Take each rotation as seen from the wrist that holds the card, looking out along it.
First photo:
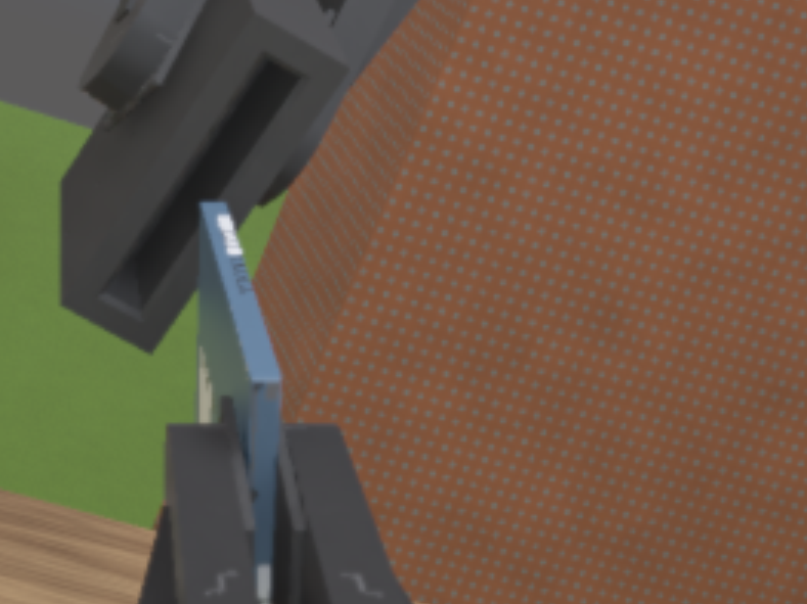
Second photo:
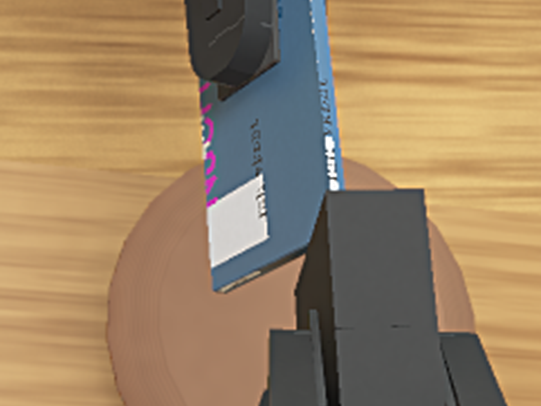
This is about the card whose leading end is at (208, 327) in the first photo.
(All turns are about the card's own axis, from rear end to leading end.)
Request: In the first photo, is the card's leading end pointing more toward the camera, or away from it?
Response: away
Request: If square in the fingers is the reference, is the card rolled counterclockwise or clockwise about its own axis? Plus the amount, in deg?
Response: 0°
